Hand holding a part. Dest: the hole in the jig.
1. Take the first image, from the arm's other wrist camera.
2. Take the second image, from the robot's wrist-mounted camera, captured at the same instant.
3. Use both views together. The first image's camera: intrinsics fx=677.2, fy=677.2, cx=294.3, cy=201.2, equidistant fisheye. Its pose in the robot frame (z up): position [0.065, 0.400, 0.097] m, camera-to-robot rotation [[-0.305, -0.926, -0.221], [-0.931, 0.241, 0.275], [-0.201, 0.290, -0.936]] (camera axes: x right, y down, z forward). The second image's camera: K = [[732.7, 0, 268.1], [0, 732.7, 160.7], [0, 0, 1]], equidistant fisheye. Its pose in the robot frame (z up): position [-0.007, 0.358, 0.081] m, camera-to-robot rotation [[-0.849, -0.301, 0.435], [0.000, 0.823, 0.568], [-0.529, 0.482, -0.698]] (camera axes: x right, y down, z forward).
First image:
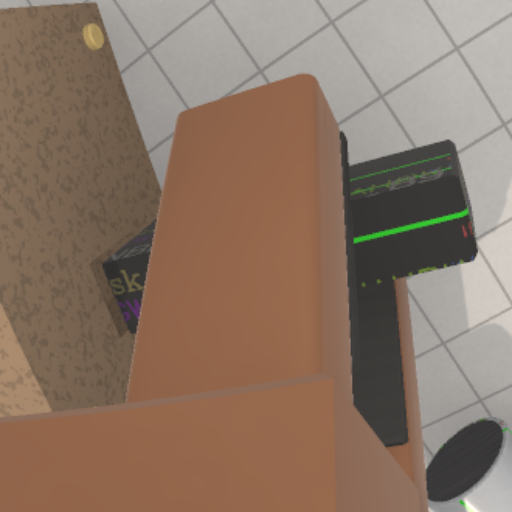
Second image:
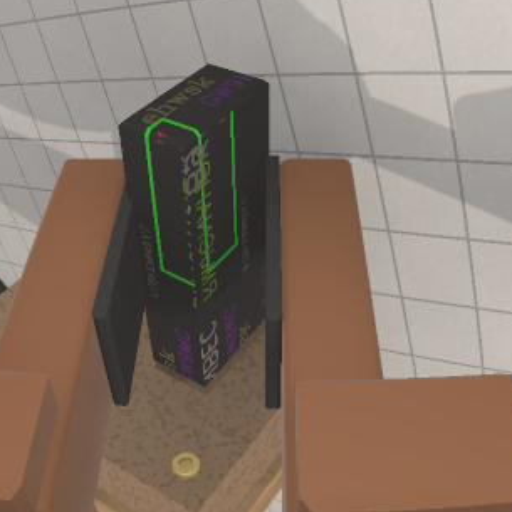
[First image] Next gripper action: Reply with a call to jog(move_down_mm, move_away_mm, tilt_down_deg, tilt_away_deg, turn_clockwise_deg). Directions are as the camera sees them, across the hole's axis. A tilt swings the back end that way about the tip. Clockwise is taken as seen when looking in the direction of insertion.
jog(-0.1, 0.3, 0, 0, 0)

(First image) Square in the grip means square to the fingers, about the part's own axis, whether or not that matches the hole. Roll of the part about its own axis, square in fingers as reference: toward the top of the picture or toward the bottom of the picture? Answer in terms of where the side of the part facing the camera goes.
Up
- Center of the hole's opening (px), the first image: x=135, y=273
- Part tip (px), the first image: x=141, y=272
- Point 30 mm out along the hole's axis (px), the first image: x=342, y=223
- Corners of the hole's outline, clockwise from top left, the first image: x=89, y=264, x=148, y=217, x=172, y=280, x=120, y=338
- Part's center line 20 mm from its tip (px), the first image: x=276, y=240
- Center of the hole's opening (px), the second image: x=214, y=343
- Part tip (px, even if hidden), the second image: x=213, y=339
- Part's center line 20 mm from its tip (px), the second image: x=206, y=246
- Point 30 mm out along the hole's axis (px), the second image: x=203, y=197
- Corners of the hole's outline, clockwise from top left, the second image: x=220, y=296, x=272, y=320, x=207, y=395, x=153, y=366
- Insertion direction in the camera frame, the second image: [0.00, 0.82, 0.57]
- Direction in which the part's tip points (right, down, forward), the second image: [0.00, 0.82, 0.57]
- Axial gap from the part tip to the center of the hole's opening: 1.2 mm
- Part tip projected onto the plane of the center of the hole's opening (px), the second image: x=213, y=344
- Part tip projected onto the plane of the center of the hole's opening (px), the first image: x=134, y=274
